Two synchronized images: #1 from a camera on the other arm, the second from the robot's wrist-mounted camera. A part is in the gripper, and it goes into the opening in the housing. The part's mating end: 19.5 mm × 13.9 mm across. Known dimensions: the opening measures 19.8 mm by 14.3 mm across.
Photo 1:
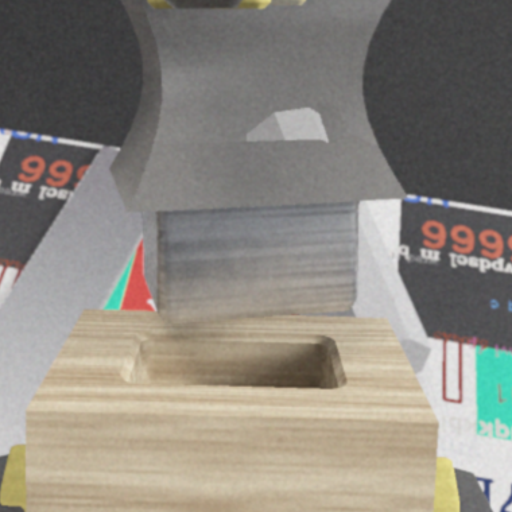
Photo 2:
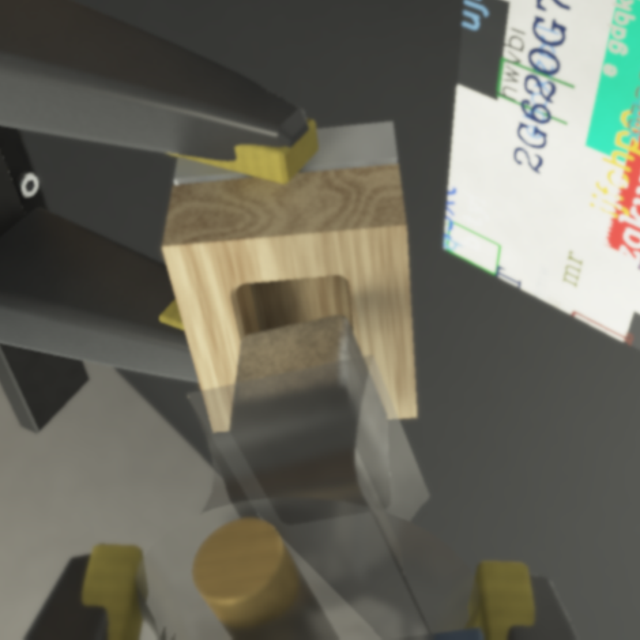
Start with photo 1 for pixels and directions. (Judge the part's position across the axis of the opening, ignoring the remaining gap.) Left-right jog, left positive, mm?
1 mm

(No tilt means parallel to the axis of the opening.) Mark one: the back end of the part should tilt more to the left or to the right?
right

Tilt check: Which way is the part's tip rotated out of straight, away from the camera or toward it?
The tip is rotated 2° away from the camera.

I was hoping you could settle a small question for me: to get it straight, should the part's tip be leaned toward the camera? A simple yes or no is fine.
Yes

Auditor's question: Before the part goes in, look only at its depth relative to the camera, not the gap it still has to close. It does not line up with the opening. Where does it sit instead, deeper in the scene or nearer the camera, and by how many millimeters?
Deeper in the scene, 2 mm

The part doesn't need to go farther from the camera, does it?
No, it doesn't.
